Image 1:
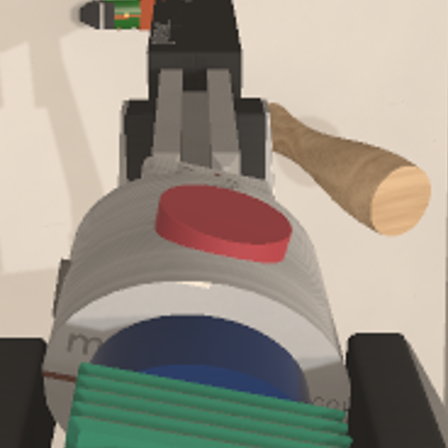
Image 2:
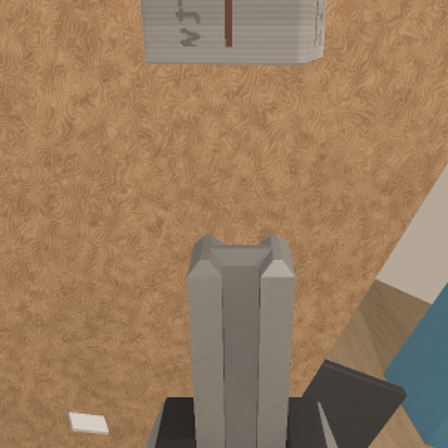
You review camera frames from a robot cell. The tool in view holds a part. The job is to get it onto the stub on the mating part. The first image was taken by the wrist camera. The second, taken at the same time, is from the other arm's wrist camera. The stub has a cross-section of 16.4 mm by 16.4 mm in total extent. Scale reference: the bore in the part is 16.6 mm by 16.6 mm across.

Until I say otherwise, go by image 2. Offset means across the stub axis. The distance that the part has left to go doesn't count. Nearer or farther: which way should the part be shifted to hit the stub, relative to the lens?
Nearer
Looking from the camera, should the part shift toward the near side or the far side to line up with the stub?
Near side
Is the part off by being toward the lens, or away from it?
Away from the lens, 4.5 mm.
